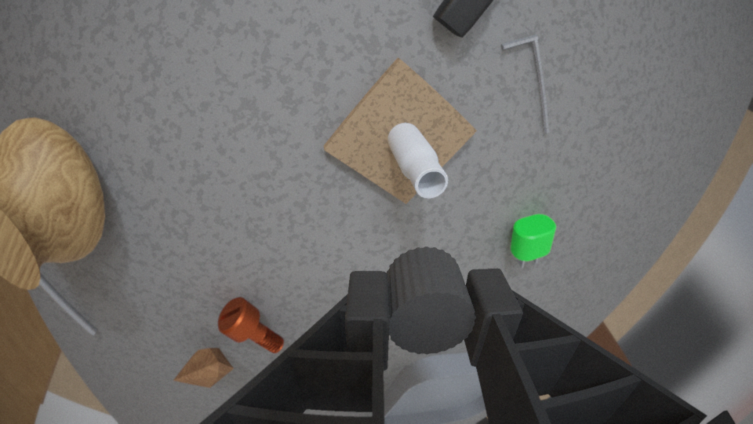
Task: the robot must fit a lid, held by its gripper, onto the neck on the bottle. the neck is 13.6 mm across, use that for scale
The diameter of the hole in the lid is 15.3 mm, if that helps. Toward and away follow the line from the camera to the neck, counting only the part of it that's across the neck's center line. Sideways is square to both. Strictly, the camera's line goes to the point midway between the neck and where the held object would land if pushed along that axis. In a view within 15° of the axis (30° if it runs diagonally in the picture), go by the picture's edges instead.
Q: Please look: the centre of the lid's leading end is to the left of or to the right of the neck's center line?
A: left
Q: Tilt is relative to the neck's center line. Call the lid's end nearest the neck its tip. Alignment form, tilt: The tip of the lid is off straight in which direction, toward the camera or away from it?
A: The tip is off straight by 13.3° away from the camera.
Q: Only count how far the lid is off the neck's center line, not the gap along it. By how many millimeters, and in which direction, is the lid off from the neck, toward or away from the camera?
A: 10.1 mm toward the camera
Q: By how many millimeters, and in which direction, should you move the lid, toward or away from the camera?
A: 10.1 mm away from the camera
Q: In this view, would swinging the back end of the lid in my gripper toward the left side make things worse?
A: Yes
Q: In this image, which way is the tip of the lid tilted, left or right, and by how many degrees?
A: Right, 4.1 degrees
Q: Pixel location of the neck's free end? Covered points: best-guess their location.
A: [431, 184]
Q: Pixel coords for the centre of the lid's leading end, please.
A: [423, 278]
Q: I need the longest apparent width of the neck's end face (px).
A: 35 px
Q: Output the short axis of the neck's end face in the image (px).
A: 28 px
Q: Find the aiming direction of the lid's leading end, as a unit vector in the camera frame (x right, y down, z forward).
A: [0.00, -0.43, 0.90]
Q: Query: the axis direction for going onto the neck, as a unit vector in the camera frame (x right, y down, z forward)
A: [-0.17, -0.58, 0.80]
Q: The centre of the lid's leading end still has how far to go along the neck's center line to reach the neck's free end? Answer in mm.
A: 48.7 mm
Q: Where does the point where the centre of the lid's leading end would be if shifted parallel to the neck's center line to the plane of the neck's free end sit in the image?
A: [386, 181]
